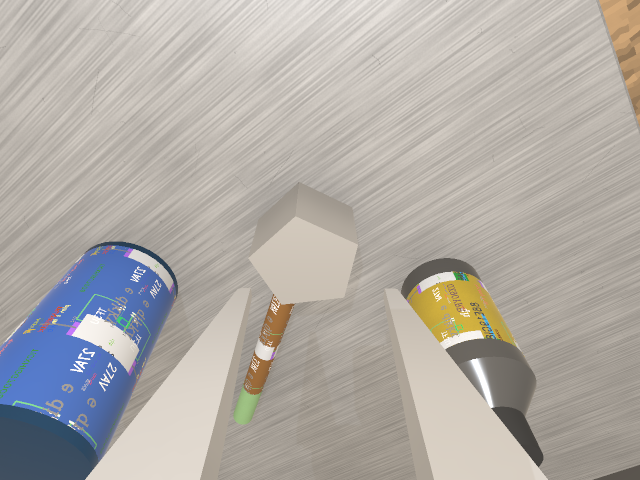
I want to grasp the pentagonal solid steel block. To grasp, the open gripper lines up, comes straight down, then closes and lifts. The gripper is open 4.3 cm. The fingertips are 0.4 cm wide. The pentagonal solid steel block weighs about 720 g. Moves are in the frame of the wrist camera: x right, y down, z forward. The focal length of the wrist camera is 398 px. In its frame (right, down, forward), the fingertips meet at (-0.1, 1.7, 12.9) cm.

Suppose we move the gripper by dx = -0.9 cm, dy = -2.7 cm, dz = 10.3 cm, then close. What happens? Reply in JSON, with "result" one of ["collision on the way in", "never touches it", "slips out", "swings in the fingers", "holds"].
{"result": "collision on the way in"}

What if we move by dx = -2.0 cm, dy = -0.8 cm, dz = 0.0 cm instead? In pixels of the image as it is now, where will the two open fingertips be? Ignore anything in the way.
(188, 267) and (320, 267)

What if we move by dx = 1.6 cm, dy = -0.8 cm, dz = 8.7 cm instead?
(307, 256) and (386, 257)
